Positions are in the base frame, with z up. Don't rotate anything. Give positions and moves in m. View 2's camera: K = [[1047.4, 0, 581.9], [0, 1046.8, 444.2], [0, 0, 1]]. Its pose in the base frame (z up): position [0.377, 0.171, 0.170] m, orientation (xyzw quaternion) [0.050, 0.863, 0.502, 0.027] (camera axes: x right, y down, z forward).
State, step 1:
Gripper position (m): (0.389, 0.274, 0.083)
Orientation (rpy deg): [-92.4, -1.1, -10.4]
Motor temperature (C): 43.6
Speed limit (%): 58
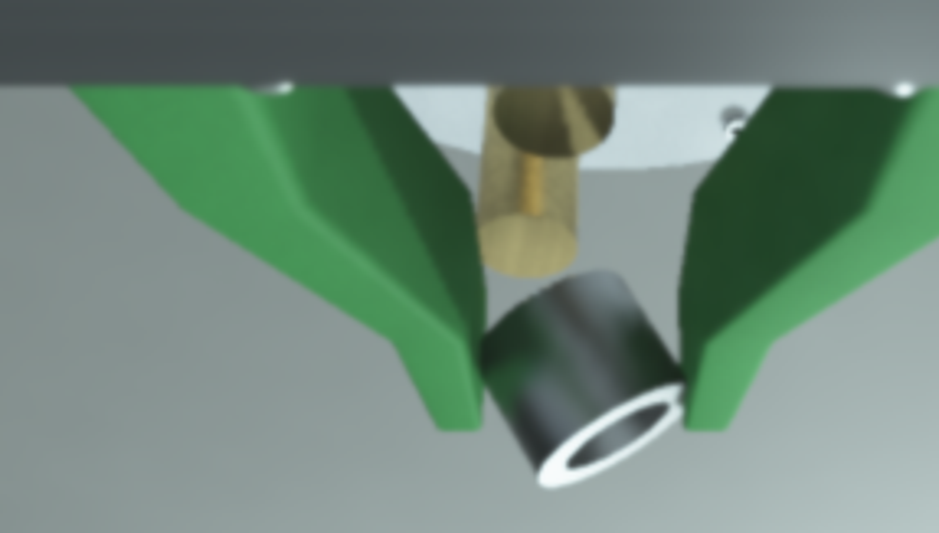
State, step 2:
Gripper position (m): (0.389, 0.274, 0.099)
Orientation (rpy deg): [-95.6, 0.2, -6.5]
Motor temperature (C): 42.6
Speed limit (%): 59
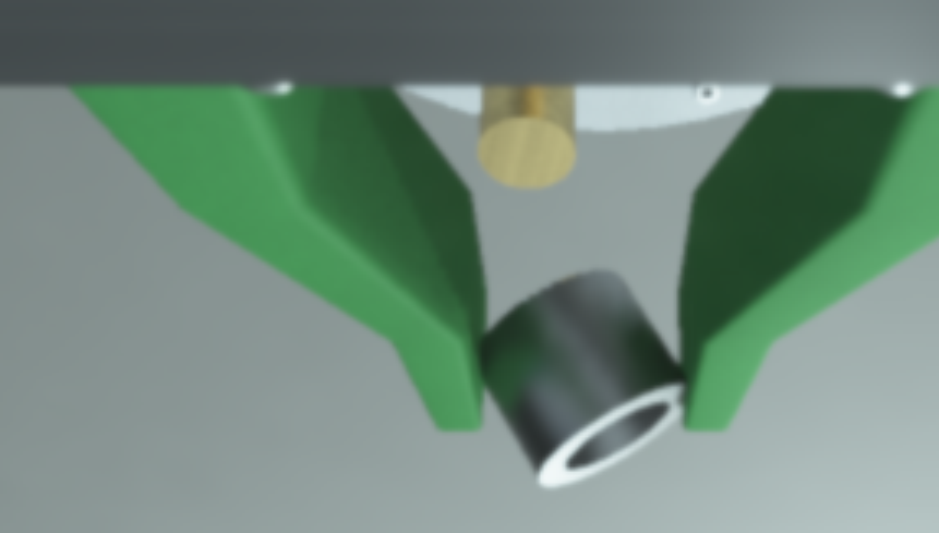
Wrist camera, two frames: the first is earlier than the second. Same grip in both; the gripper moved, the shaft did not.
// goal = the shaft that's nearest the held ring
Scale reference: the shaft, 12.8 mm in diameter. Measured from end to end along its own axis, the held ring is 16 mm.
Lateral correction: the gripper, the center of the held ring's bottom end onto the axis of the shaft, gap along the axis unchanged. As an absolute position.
(0.392, 0.274, 0.099)
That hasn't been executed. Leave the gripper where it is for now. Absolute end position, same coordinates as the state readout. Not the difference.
(0.389, 0.274, 0.099)
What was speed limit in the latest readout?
59%
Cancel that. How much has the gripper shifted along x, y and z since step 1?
(0.000, 0.000, 0.016)
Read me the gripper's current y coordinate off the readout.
0.274
